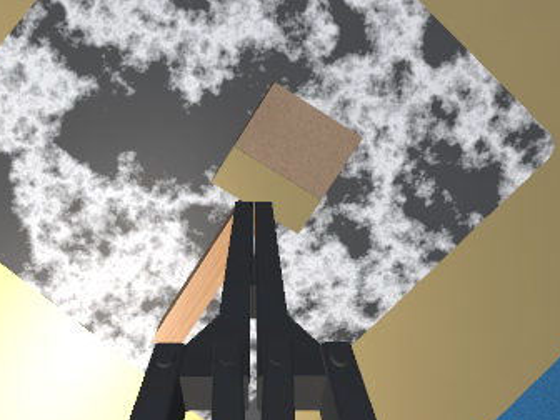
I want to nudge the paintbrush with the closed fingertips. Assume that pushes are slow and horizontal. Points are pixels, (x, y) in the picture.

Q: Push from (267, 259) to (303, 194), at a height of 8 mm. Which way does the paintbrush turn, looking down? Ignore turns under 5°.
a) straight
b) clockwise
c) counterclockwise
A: c
